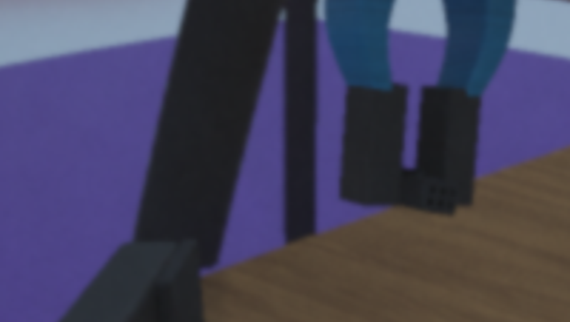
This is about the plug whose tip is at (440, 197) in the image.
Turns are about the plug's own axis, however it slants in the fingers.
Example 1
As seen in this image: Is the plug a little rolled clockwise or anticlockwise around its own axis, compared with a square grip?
clockwise
